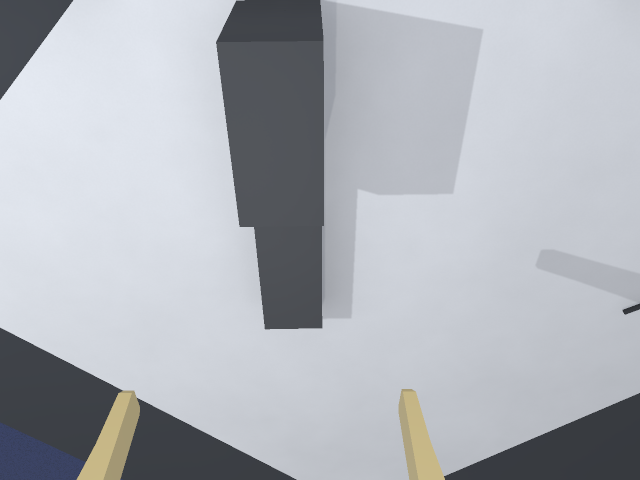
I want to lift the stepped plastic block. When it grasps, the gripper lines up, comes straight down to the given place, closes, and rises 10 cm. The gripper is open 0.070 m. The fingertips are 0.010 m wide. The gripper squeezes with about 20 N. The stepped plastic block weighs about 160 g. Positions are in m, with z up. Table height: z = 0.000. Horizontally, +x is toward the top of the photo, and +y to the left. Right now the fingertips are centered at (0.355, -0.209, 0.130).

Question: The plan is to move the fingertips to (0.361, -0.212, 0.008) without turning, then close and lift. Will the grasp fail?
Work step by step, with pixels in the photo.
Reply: Open fingertips: (215, 157) and (370, 158)
Their height above the table: 0.008 m
Way in: clear.
The fingers overlap it by 0.046 m from their tips.
Width at the pads: 0.032 m
Once gripped, the pads press on it head-on.
Weight: about 160 g
Center of mass: (283, 163), 0.006 m horizontally from the middle of where it's gripped
The pads can hold that.
Answer: No.
